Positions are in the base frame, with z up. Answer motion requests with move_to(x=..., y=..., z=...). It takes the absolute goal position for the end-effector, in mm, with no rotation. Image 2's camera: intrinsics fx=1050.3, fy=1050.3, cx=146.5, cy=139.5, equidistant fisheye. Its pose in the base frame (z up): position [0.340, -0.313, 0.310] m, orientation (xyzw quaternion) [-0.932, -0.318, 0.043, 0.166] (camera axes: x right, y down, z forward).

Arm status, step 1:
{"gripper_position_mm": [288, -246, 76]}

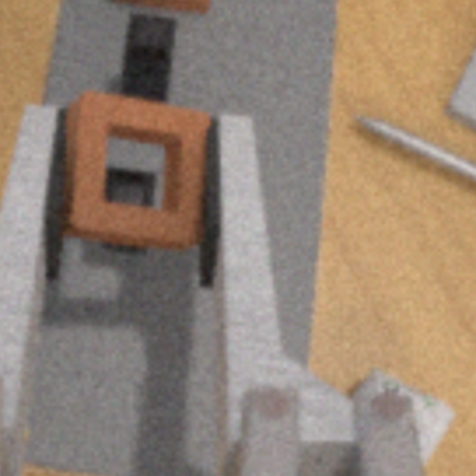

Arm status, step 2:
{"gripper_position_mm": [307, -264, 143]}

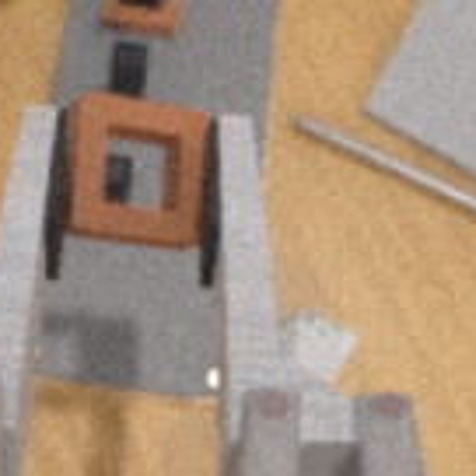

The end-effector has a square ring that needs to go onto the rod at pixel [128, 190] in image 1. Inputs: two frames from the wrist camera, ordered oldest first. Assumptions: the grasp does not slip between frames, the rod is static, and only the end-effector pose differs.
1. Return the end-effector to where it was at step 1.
move_to(x=288, y=-246, z=76)
